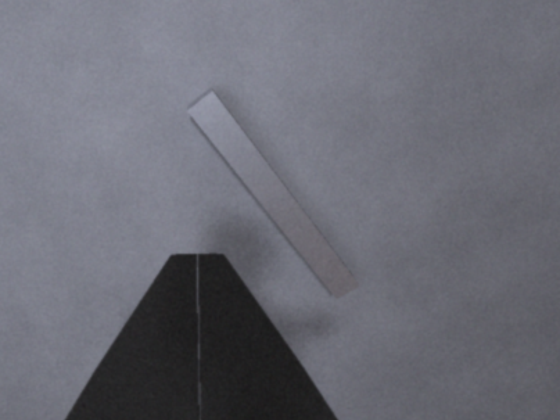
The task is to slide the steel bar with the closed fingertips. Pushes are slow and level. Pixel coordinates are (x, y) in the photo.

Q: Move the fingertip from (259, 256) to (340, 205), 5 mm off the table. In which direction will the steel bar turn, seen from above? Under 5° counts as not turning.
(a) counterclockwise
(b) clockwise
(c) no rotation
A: a
